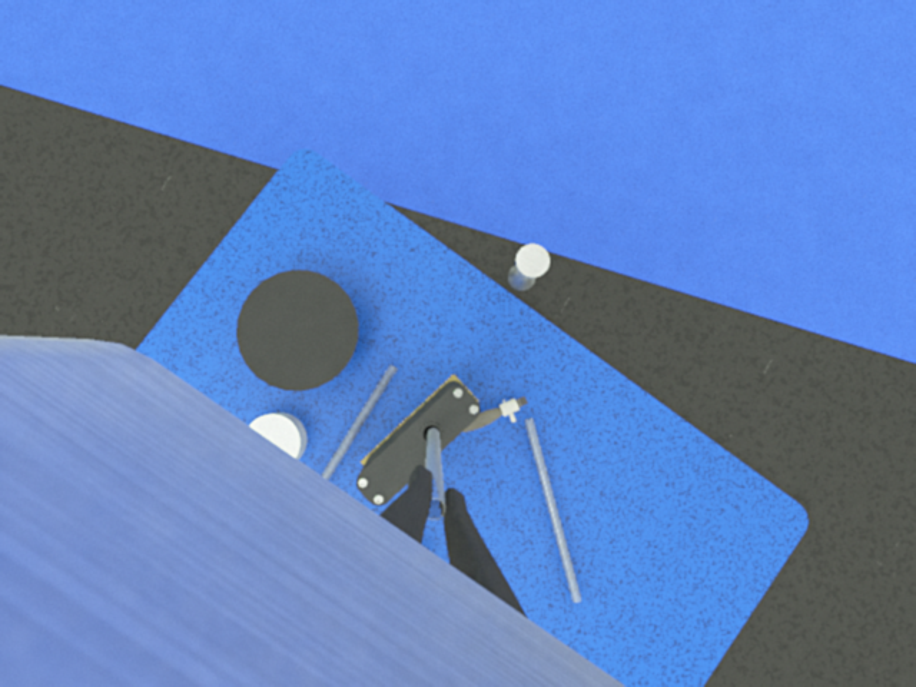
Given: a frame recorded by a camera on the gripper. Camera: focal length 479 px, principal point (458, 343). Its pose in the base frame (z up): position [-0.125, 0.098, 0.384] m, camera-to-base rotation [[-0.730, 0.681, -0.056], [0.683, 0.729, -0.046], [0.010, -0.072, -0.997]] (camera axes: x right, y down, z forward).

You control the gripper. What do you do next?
It's lined up and straight, so guide it straight in.
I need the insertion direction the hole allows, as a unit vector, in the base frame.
[0.00, -0.08, -1.00]
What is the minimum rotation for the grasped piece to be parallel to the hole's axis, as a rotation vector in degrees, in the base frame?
[-1, 0, 0]
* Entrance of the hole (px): (431, 434)
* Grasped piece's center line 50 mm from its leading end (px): (433, 450)
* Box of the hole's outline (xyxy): [422, 425, 440, 442]
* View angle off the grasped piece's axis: 9 degrees
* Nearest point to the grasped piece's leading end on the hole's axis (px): (431, 435)
